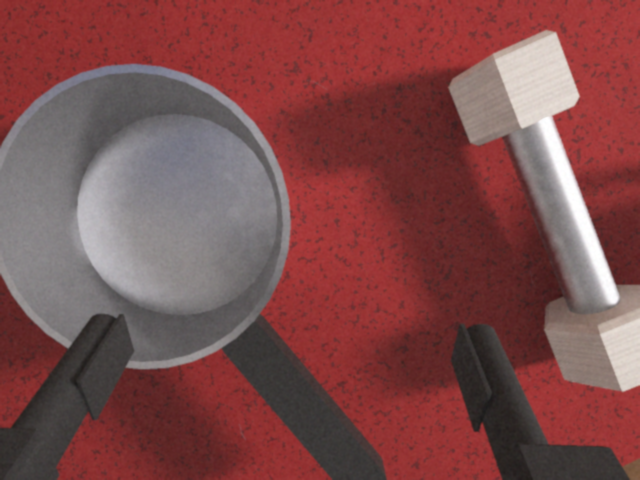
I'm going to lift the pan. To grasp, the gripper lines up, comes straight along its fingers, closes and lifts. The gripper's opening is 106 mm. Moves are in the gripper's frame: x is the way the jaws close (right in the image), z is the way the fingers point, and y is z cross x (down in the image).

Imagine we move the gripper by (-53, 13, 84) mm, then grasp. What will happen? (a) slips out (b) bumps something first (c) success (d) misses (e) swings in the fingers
e

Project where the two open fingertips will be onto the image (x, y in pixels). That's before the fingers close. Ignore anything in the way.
(99, 234) and (304, 240)

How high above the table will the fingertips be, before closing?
29 mm
